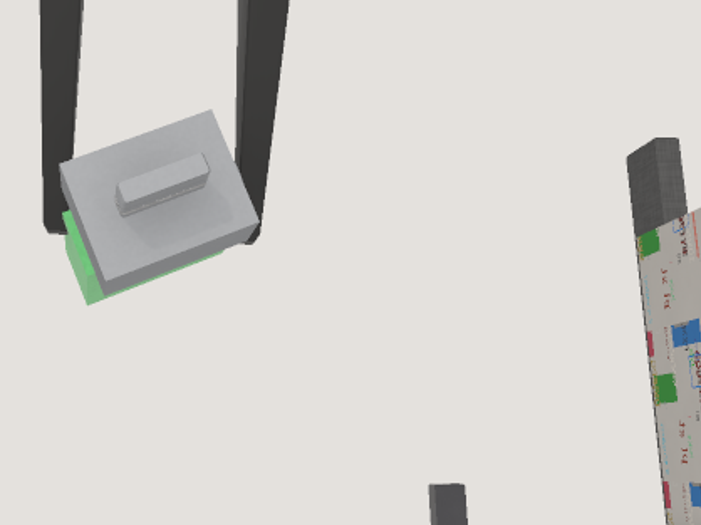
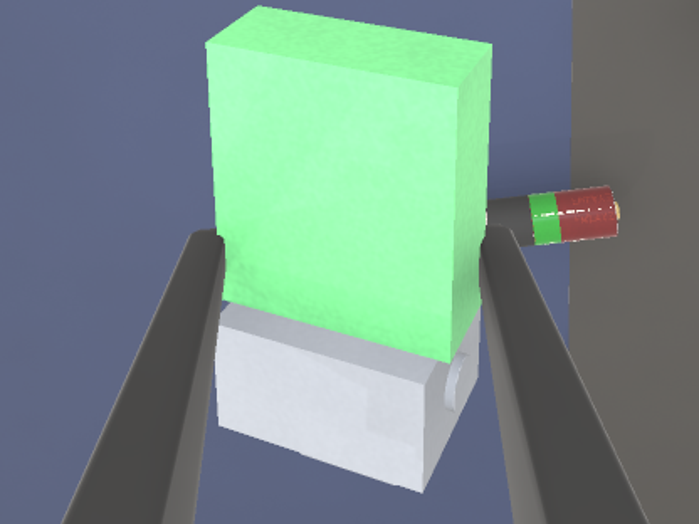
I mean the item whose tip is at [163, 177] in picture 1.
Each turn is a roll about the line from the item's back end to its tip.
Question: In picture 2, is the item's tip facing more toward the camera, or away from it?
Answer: away
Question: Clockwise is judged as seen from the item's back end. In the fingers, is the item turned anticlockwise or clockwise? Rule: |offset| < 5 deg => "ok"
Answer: clockwise
